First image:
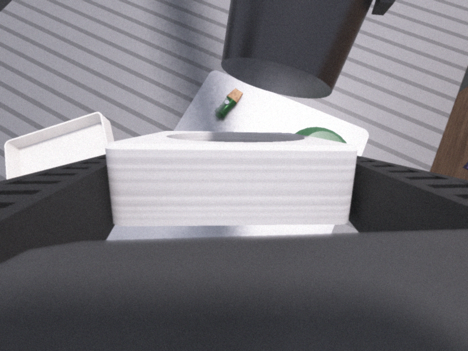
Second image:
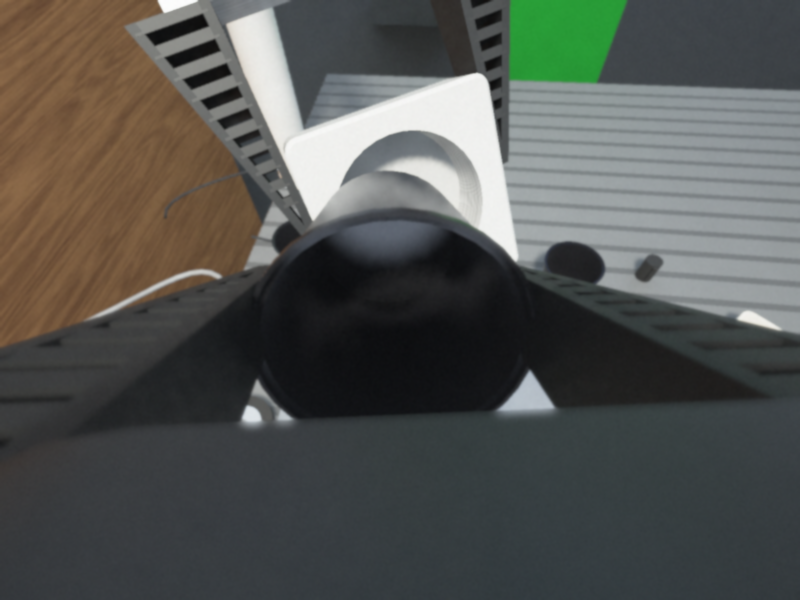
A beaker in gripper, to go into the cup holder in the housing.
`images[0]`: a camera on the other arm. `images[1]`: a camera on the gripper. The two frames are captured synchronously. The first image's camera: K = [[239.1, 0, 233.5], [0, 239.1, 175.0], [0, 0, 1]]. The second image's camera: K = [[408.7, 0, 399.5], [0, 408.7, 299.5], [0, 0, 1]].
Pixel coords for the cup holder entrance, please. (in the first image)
[235, 136]
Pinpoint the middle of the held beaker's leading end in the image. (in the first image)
[274, 81]
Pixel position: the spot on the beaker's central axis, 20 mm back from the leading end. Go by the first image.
[288, 32]
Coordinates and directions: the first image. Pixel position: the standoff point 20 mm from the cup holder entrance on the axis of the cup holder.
[236, 89]
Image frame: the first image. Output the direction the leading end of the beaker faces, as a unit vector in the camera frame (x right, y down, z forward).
[-0.27, 0.95, 0.16]
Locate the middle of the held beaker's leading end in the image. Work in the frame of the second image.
[388, 242]
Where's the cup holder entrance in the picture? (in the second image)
[412, 213]
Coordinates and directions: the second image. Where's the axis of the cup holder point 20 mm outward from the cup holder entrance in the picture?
[430, 225]
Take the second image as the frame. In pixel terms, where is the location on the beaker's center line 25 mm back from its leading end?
[390, 277]
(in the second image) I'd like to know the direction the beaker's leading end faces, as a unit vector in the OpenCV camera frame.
[-0.05, -0.52, 0.85]
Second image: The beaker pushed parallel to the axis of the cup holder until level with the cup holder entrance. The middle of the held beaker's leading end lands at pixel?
[373, 225]
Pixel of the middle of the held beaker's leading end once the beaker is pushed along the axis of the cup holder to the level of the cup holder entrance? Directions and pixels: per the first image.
[271, 136]
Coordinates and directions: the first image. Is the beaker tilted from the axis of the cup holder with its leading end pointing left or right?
Left
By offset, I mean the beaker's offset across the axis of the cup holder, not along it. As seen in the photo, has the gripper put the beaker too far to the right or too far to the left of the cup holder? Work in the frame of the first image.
It has put it too far to the right.
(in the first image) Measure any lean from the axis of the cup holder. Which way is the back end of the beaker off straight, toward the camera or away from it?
Away from the camera, by 5°.
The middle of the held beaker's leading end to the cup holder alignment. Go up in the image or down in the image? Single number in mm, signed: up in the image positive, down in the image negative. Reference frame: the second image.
4
